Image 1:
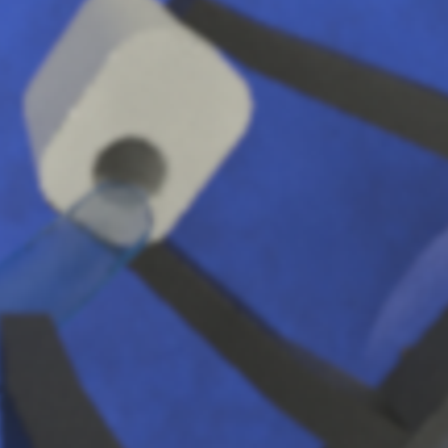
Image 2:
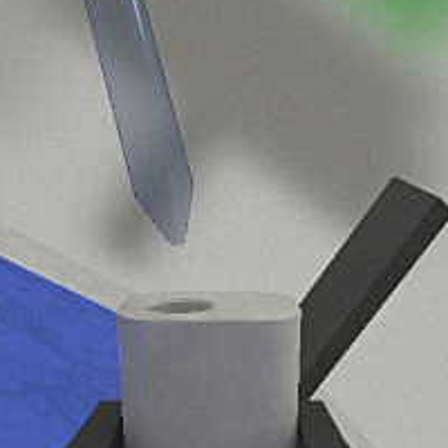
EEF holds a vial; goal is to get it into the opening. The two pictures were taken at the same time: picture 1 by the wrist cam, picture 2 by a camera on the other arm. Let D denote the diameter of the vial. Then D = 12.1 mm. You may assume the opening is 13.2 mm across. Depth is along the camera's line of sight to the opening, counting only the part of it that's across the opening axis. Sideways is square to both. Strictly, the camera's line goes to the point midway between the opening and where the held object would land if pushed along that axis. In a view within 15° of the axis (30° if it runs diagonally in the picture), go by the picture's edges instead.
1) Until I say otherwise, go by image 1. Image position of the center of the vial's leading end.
[139, 197]
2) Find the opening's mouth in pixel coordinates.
[129, 173]
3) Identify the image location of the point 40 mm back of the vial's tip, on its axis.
[42, 285]
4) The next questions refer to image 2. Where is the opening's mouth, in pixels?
[179, 305]
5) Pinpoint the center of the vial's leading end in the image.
[178, 242]
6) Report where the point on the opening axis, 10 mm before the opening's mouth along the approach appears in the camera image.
[178, 255]
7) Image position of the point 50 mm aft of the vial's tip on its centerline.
[117, 13]
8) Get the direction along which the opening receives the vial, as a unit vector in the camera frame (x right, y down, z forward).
[0.00, 0.95, 0.32]
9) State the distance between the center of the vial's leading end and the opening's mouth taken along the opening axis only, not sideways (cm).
1.26 cm
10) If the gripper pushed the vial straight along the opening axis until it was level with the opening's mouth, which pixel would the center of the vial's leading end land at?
[179, 305]
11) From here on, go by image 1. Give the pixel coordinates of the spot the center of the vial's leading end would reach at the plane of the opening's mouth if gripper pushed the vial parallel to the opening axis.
[128, 173]
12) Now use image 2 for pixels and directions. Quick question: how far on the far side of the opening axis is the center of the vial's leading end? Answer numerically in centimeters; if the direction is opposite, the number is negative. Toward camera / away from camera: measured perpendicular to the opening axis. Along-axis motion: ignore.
0.01
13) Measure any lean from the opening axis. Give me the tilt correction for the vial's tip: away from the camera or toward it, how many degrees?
Away from the camera, 26°
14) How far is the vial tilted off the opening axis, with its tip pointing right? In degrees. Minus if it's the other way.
13
